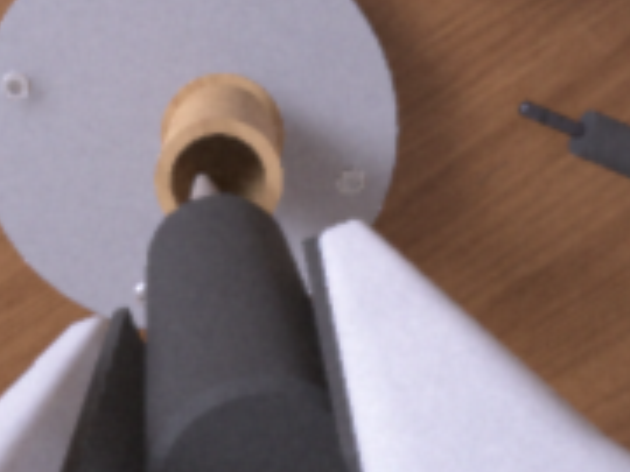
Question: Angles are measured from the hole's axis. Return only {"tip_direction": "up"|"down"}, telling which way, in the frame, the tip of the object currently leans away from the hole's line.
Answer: {"tip_direction": "up"}
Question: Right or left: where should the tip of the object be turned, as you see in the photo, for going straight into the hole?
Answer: right
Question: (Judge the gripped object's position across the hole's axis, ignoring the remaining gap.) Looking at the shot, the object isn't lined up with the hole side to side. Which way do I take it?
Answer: Right
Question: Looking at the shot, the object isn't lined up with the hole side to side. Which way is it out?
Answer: Left
